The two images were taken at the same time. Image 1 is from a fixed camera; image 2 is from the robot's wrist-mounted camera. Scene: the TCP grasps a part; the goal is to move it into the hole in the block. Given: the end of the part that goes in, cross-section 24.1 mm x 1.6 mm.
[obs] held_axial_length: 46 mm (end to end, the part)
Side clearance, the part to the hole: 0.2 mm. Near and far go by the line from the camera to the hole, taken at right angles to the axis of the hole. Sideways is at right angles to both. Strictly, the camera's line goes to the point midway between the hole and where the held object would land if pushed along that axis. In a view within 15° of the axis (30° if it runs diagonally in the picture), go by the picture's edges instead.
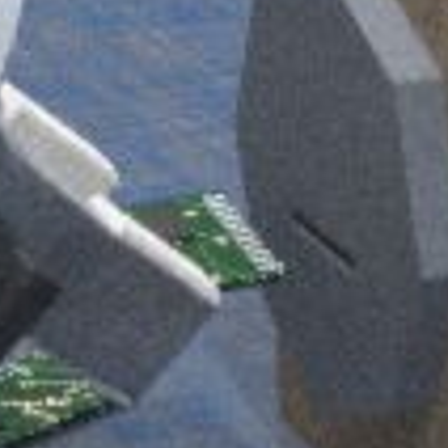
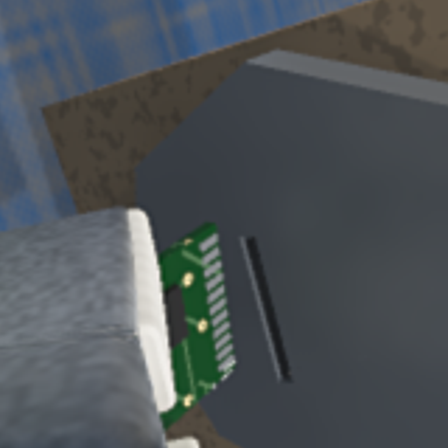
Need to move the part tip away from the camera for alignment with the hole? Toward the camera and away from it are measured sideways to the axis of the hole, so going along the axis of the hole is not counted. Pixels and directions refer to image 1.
No
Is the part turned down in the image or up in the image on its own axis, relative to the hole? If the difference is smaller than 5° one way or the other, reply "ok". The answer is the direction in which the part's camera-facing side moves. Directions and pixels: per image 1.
Down
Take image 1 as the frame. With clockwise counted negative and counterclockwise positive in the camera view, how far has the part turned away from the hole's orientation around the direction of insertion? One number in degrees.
-13°
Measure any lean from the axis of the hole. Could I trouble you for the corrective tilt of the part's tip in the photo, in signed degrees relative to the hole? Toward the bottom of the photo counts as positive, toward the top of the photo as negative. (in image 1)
+3°
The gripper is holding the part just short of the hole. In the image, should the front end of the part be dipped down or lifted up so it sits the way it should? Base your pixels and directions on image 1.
down
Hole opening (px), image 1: [321, 240]
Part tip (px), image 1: [253, 233]
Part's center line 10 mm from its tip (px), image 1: [195, 245]
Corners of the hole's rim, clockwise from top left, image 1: [291, 209], [353, 261], [353, 273], [291, 221]
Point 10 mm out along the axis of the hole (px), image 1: [263, 248]
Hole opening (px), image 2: [267, 312]
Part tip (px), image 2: [222, 297]
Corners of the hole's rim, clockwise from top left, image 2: [242, 239], [253, 238], [291, 381], [280, 380]
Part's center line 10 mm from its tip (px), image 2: [179, 332]
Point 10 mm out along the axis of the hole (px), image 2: [230, 342]
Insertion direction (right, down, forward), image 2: [0.64, -0.45, 0.62]
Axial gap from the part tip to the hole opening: 8.9 mm
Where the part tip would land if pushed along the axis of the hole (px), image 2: [256, 273]
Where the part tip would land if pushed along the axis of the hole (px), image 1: [305, 226]
